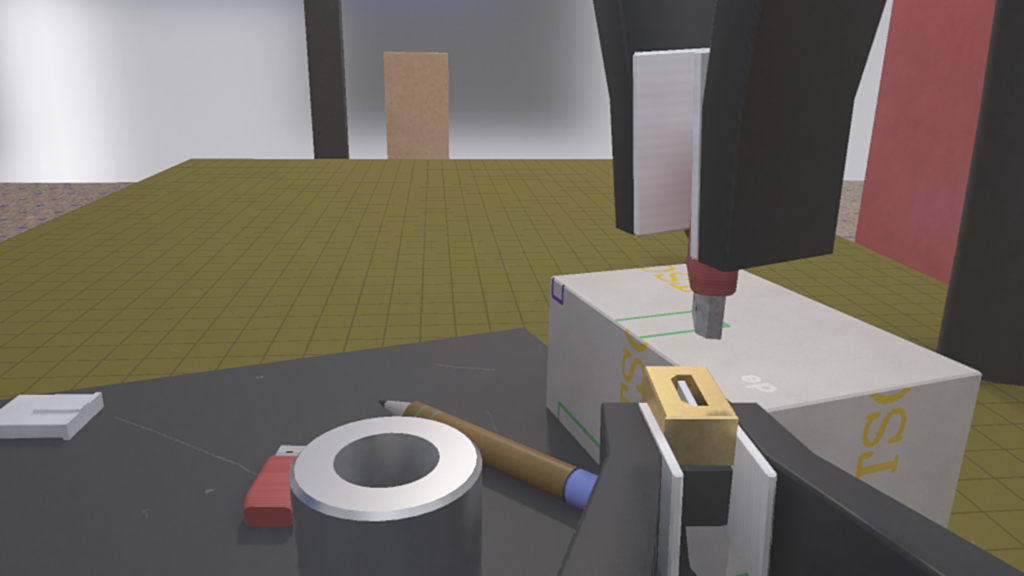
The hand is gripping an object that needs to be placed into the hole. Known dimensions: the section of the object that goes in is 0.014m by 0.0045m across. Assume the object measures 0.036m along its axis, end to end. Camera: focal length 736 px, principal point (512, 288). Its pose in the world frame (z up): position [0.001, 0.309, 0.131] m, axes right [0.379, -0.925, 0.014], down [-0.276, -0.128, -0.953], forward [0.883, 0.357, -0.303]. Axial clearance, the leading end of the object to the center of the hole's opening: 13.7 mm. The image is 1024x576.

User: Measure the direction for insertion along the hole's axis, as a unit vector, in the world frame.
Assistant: [0.01, -0.01, -1.00]

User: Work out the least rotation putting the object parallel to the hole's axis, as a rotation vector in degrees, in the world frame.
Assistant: [-2, 4, 0]

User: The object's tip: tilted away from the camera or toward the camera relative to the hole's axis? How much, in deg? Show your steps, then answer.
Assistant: If it were straight, the object would be seen about 70° from end-on
It's seen about 66° from end-on
Its tail end leans 70 - 66 = 4° toward the camera, so its tip points away from the camera
Final answer: away, 4 deg

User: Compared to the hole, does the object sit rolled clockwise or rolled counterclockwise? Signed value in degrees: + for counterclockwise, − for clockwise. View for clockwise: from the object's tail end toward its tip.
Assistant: -9

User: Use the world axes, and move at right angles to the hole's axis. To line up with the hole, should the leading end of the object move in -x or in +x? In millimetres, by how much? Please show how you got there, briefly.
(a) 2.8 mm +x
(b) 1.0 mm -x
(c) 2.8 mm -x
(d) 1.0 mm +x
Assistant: Move right ≈ -2.3 mm, along [0.12, -0.99, 0.01]
Move away from the camera ≈ -0.7 mm, along [0.99, 0.12, 0.00]
x: -2.3 × 0.12 + -0.7 × 0.99 = -1.0 mm
Final answer: b

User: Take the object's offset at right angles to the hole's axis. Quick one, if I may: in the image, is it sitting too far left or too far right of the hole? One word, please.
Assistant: right

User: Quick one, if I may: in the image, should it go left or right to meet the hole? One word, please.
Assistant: left

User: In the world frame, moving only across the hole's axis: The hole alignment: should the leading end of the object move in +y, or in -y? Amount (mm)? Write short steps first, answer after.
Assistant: Move right ≈ -2.3 mm, along [0.12, -0.99, 0.01]
Move away from the camera ≈ -0.7 mm, along [0.99, 0.12, 0.00]
y: -2.3 × -0.99 + -0.7 × 0.12 = 2.2 mm
Final answer: +y, 2.2 mm
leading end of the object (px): (705, 323)
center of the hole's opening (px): (687, 389)
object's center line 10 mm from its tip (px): (710, 274)
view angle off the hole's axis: 65 deg
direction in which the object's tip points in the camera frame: [0.00, 0.93, 0.37]
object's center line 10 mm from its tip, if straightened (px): (709, 273)
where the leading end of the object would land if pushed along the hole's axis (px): (699, 389)
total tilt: 4 deg
